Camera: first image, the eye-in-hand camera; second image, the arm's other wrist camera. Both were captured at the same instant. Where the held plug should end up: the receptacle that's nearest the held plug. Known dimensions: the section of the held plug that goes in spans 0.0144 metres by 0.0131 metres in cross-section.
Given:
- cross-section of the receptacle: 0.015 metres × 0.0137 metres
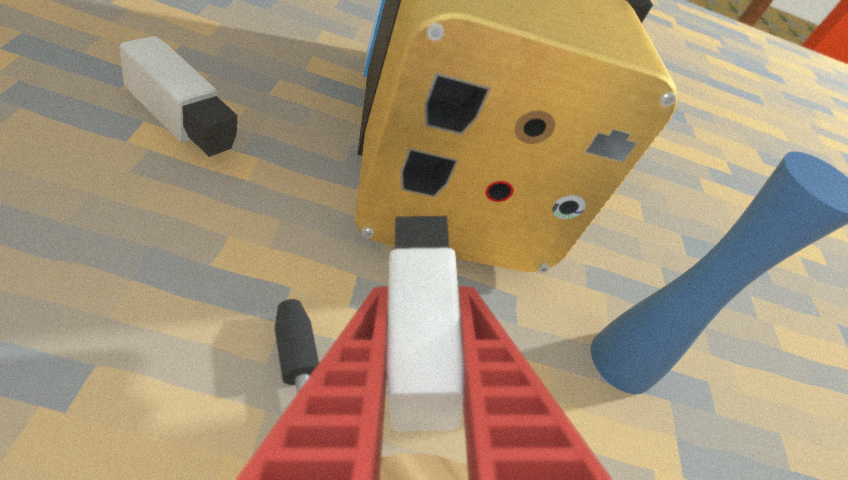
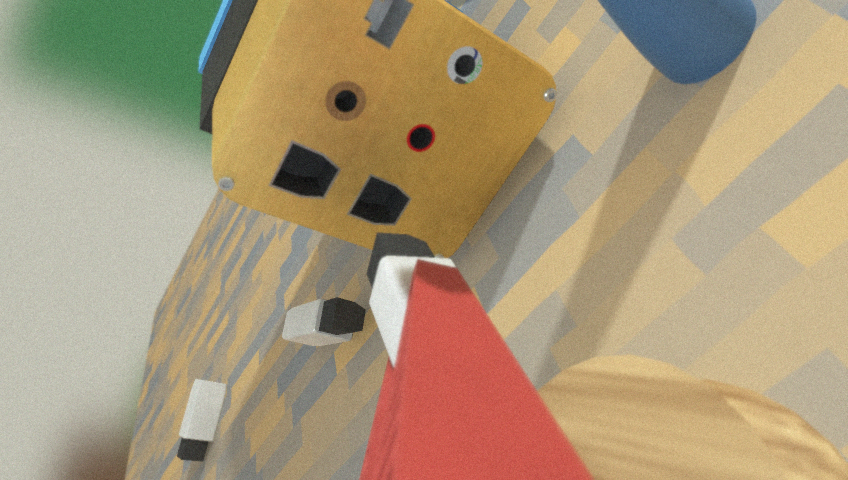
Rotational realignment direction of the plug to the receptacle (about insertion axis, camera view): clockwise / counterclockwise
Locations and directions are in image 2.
clockwise
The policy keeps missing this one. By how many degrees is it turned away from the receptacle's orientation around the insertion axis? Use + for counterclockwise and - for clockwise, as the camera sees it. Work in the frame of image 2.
17°
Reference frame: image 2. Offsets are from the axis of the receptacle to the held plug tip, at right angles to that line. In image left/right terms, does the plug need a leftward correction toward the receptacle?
No
